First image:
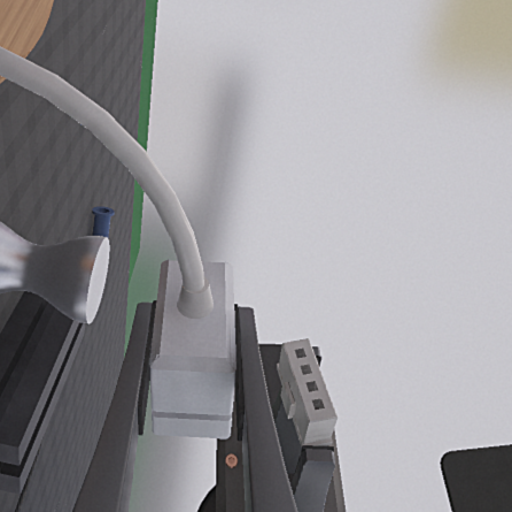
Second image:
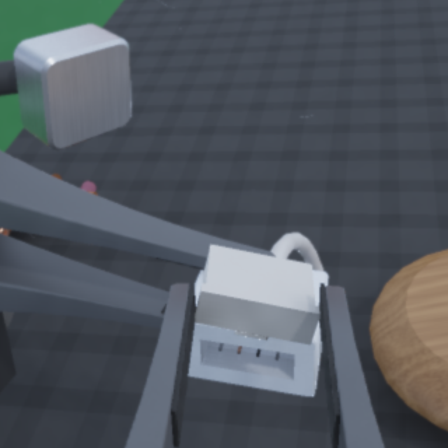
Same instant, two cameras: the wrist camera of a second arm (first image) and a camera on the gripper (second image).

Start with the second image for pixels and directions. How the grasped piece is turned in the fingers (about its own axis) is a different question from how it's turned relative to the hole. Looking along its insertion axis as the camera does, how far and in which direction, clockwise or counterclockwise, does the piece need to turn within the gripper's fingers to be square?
It needs to turn 13° counterclockwise in the fingers.
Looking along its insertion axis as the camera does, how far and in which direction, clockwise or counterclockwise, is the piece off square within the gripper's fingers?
It's 13° clockwise off square in the fingers.
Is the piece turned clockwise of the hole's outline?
Yes.
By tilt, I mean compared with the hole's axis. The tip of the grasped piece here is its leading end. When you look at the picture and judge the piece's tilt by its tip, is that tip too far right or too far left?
The tip is too far left.
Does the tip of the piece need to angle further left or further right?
Further right
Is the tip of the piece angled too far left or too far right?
Too far left
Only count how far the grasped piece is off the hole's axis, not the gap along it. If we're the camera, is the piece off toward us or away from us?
toward us
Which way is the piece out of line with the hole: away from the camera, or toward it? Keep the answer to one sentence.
It is out of line toward the camera.
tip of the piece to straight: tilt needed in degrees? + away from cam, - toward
-4°
